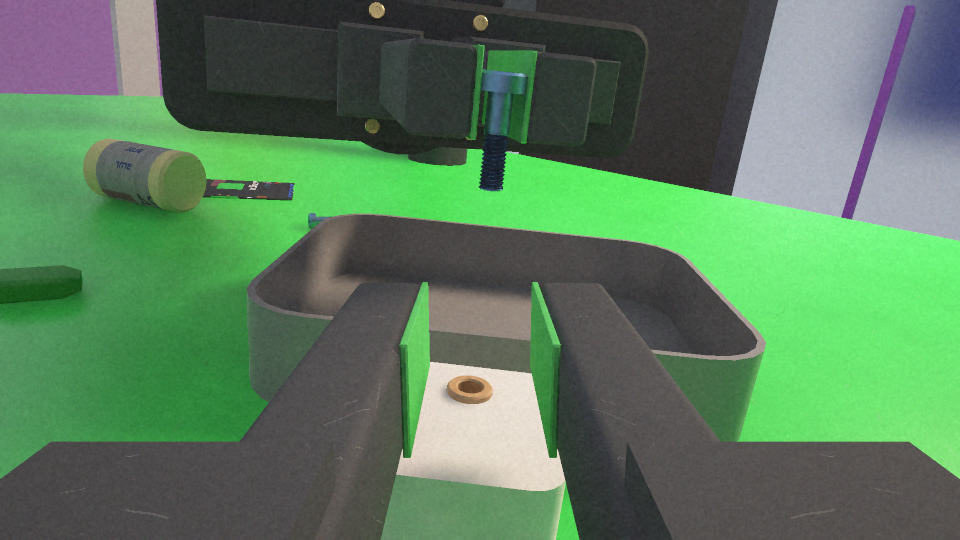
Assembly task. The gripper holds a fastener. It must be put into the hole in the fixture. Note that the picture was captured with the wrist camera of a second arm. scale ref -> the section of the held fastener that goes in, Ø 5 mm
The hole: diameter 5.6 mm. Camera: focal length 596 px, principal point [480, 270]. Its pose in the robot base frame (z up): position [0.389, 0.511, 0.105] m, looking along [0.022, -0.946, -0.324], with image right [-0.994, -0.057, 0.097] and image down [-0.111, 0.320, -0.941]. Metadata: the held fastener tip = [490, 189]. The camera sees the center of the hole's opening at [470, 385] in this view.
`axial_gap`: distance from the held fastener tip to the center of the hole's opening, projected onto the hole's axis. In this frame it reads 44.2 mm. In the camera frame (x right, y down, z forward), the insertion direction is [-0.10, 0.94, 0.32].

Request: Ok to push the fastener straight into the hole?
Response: Yes. It's lined up and straight, so guide it straight in.

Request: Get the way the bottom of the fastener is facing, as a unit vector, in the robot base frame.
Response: [0.00, 0.00, -1.00]

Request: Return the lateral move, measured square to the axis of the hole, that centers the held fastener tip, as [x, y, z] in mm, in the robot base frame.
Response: [0.0, 0.0, 0.0]
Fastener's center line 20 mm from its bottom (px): [501, 83]
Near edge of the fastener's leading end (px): [490, 191]
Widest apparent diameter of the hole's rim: 25 px
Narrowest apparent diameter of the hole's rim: 13 px
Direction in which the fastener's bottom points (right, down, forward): [-0.10, 0.94, 0.32]
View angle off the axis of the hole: 60.1°
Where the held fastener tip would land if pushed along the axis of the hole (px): [470, 385]
